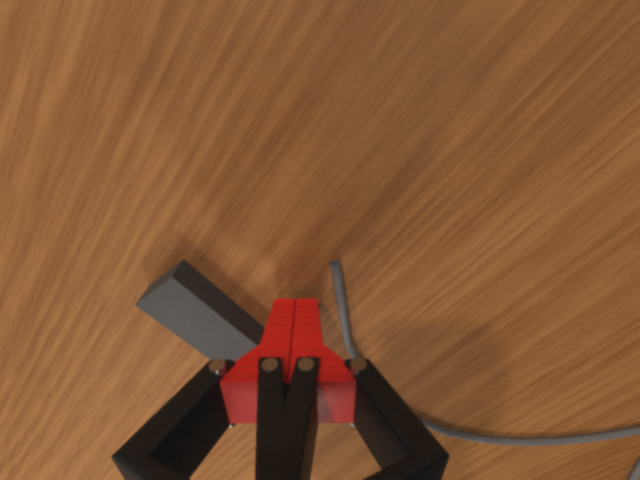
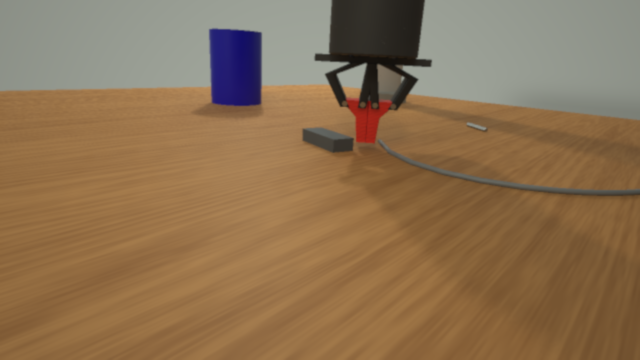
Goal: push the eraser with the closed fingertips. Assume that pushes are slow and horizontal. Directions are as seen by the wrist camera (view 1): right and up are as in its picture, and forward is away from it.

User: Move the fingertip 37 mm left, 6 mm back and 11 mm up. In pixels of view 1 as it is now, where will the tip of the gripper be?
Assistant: [195, 293]

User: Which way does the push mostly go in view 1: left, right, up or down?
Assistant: left

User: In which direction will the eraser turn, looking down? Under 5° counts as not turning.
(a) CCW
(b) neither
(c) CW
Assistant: a
